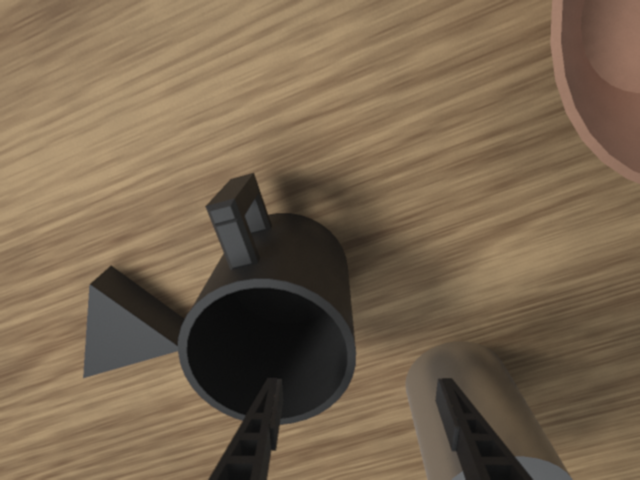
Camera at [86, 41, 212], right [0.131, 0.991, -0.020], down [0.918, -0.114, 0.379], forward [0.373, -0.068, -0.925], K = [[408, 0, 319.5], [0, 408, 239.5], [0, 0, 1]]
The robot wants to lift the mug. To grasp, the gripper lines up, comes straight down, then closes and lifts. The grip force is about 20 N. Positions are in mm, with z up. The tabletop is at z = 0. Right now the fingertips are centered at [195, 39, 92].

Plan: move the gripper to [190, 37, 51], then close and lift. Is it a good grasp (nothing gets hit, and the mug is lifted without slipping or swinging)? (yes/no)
yes

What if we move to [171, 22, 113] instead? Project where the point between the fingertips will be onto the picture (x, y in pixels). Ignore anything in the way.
[298, 381]

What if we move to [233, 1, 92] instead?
[275, 468]
